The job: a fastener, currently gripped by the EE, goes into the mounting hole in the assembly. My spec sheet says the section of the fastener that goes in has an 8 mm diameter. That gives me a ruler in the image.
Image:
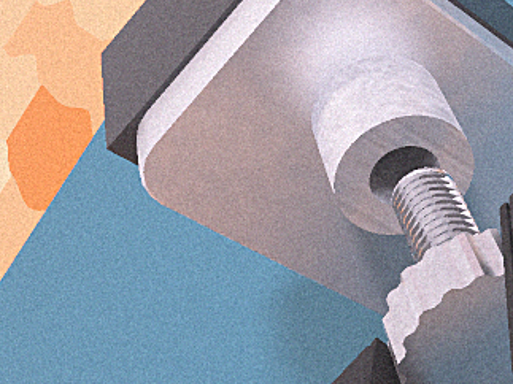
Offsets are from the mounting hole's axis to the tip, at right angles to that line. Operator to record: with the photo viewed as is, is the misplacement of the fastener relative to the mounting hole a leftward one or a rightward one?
Rightward
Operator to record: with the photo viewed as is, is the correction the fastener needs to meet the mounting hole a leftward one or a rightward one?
Leftward
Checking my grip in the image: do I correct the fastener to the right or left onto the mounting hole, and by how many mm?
Left, 1 mm
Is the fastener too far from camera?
No
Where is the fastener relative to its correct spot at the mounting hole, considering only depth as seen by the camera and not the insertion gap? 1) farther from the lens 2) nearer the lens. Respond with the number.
2
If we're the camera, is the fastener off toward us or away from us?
toward us
